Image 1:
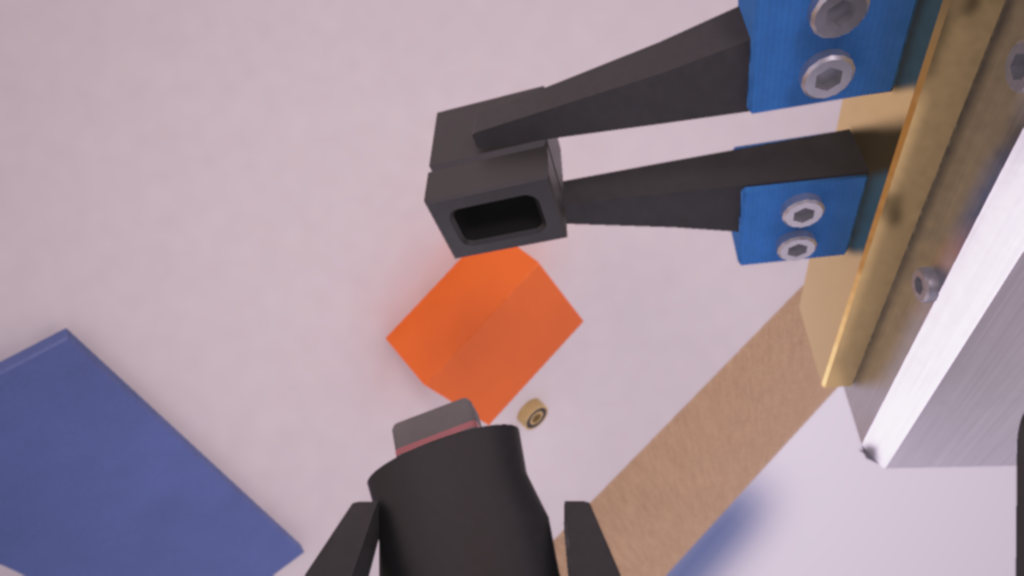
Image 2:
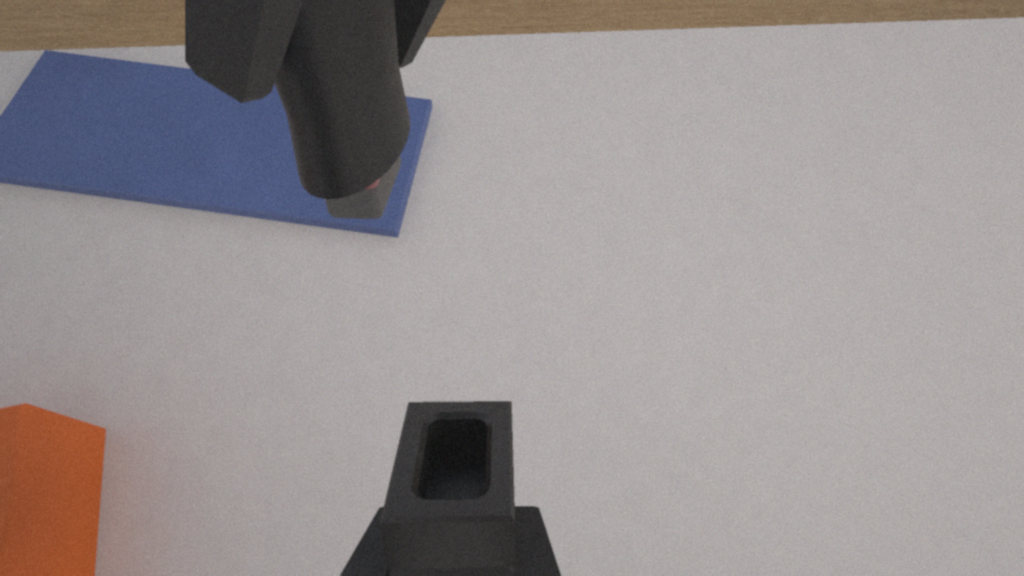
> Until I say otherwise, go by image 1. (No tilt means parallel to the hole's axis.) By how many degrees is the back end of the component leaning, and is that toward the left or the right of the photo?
16°, toward the right.
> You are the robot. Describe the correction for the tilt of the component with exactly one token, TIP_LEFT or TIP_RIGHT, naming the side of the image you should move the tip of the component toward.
TIP_RIGHT
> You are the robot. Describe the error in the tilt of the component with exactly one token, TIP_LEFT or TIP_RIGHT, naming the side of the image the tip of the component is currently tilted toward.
TIP_LEFT
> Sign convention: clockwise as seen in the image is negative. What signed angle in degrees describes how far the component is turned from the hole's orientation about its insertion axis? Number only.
-4
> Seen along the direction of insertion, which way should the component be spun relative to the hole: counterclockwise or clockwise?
It should be spun counterclockwise.
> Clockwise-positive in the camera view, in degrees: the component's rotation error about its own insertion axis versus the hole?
4°
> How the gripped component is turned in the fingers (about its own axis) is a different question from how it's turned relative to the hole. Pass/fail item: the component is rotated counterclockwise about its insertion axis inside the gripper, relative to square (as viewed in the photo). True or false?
True
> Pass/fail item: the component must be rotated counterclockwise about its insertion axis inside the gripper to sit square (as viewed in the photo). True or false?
False
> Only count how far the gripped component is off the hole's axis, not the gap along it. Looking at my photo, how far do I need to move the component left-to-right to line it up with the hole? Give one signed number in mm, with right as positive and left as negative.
+7 mm
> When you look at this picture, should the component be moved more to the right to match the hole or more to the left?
right
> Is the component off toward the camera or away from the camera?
away from the camera
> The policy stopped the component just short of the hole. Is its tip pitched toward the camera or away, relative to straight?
Its tip is pitched away from the camera.
